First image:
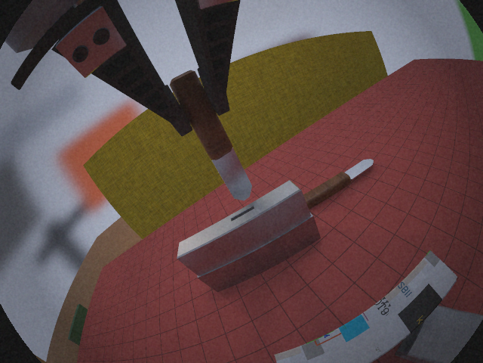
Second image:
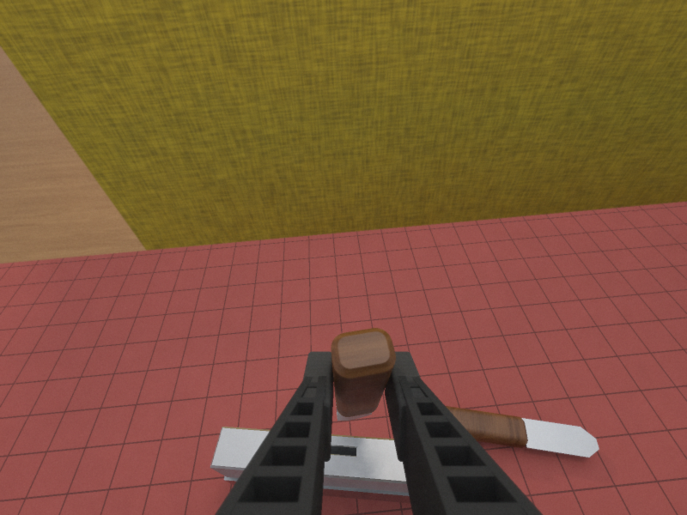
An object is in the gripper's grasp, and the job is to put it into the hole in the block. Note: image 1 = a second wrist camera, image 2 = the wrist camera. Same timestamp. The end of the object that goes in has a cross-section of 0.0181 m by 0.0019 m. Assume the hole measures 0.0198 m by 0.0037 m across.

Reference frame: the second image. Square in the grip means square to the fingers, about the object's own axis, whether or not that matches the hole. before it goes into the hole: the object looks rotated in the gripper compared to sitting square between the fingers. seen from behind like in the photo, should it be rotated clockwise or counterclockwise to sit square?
clockwise

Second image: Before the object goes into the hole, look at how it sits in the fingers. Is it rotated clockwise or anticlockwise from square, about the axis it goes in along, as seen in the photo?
It's rotated anticlockwise from square.

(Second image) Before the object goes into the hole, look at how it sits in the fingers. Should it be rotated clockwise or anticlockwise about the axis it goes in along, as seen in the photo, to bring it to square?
It should be rotated clockwise.

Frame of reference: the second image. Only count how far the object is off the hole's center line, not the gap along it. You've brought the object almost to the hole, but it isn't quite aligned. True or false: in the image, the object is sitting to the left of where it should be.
False

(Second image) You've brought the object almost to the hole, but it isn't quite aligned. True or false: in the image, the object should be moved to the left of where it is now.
True

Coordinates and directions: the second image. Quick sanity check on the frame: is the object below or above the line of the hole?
Above

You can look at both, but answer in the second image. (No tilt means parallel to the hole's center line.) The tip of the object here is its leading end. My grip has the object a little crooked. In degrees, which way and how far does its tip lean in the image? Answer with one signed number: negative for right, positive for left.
3°

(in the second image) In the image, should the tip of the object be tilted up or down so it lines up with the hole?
down

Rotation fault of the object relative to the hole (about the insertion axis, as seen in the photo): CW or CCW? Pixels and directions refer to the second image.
CCW

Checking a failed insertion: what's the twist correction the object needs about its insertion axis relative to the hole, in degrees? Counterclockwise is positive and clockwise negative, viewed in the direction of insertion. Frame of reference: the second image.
-14°

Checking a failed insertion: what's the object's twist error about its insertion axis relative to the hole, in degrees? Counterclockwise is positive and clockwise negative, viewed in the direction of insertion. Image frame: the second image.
14°
